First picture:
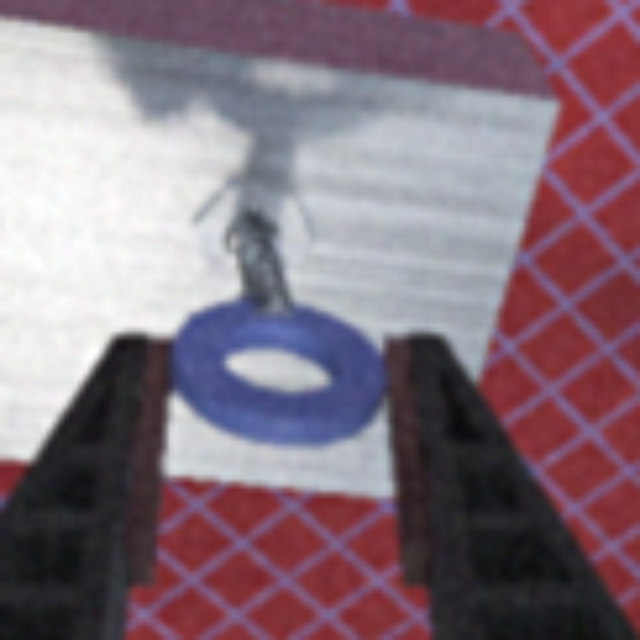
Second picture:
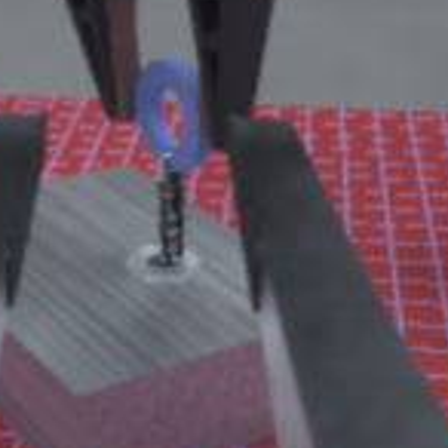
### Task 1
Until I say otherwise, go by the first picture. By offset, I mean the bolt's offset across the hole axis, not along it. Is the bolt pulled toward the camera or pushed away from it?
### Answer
pulled
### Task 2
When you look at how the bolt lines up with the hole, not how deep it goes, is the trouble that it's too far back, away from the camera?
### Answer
No
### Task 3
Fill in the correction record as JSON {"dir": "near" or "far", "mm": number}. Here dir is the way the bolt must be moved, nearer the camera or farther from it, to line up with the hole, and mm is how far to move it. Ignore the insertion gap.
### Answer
{"dir": "far", "mm": 2}
